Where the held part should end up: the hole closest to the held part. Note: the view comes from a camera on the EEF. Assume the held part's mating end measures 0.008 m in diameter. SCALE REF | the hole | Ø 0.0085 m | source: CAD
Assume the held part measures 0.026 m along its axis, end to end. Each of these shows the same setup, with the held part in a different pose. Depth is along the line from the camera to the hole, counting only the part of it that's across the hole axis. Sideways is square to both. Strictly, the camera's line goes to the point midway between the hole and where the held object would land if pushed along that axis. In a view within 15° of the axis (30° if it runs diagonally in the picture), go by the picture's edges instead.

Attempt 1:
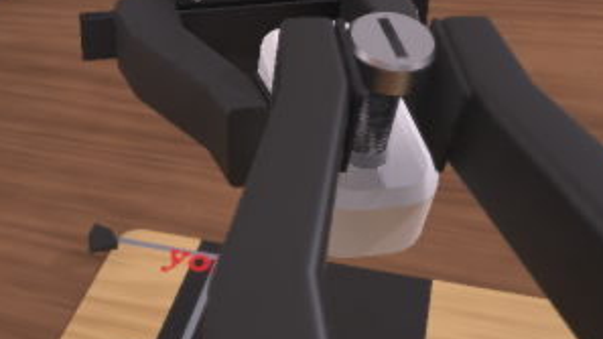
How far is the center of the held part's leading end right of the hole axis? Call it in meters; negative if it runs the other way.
0.0000
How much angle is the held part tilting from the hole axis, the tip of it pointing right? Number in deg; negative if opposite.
0
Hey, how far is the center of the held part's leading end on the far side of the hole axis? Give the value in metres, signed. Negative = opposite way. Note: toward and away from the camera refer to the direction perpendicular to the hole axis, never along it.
0.0000
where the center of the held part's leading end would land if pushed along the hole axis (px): (363, 150)

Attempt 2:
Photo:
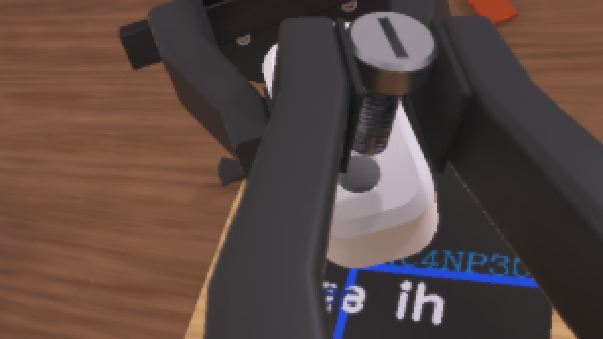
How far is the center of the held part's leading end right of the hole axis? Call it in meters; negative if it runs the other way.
0.0028
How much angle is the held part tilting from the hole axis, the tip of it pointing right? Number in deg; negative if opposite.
-17
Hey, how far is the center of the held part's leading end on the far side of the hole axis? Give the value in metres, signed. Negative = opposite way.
0.0002
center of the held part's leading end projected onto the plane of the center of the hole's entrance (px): (371, 169)
